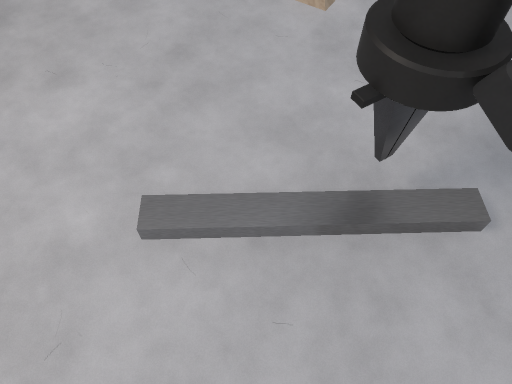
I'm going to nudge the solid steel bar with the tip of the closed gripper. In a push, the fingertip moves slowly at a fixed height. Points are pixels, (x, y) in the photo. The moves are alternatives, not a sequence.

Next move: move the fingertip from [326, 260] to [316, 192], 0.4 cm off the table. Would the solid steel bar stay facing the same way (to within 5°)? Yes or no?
No

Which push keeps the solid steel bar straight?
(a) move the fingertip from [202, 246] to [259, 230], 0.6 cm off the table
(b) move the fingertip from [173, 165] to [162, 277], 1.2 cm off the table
(a)

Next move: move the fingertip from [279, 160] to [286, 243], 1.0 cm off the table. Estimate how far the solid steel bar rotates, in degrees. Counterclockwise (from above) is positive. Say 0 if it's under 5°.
20

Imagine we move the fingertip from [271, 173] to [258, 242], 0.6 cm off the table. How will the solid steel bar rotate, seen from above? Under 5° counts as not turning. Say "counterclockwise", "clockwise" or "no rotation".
counterclockwise

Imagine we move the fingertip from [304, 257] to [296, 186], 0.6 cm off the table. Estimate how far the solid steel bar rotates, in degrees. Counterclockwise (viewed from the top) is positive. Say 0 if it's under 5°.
-20

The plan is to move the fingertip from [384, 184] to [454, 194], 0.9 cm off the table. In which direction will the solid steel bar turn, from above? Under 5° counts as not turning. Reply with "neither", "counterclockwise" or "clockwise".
neither
